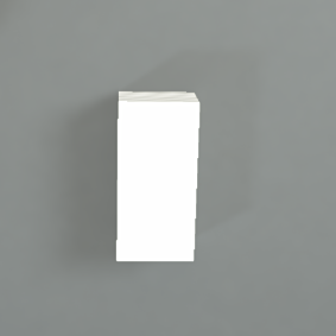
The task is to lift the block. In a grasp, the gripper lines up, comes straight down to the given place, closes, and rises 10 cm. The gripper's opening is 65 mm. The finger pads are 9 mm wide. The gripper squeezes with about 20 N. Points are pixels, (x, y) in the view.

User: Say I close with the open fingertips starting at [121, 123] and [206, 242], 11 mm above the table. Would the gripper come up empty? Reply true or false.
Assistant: true
